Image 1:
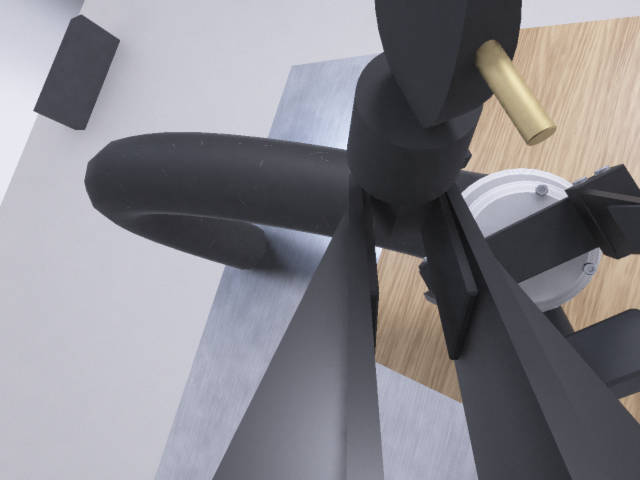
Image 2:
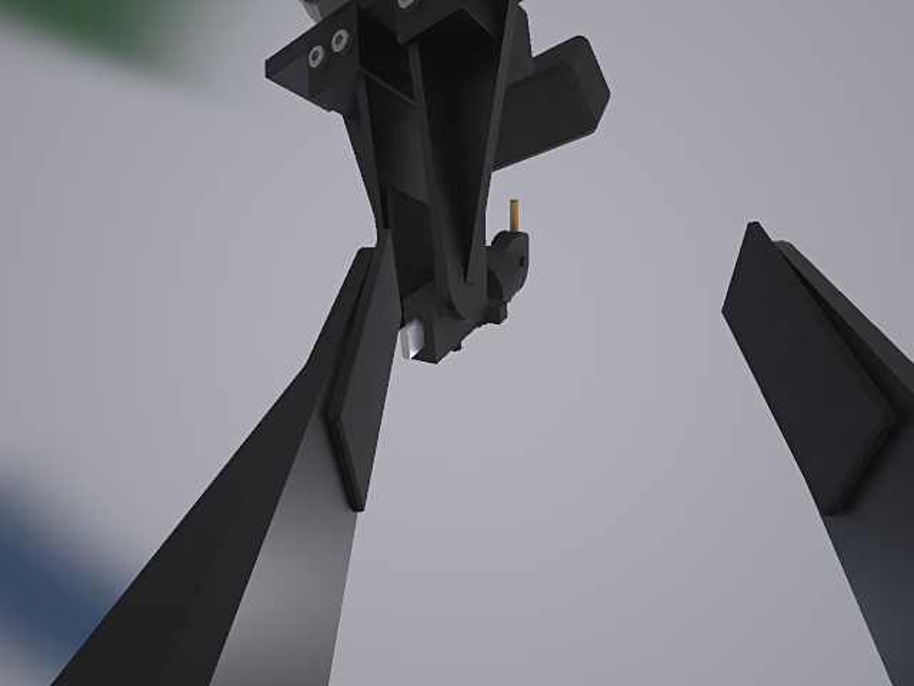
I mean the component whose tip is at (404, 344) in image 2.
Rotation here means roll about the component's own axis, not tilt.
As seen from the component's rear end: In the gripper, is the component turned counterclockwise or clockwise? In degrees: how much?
22° counterclockwise
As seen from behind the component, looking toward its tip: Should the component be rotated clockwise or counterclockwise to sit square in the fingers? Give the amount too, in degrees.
22° clockwise
